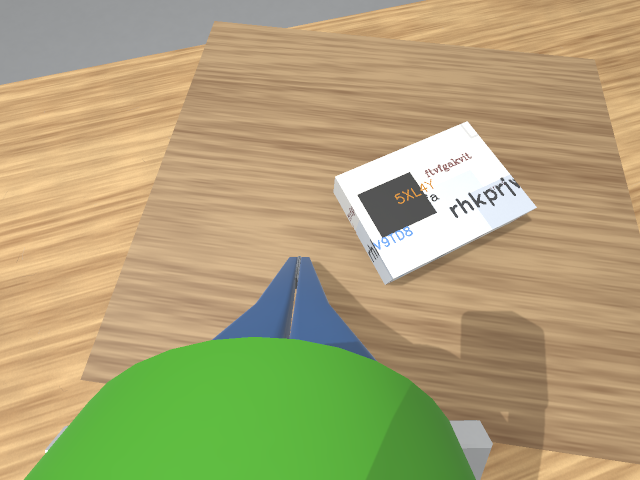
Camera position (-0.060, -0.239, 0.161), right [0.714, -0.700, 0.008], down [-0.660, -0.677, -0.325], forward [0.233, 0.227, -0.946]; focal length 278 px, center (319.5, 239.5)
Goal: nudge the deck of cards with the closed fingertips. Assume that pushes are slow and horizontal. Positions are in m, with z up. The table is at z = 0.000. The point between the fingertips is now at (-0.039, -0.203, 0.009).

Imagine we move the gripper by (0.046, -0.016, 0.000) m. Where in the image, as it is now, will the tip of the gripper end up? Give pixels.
(374, 226)

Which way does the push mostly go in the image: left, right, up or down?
right

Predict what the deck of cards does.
It slides along with almost no turn.
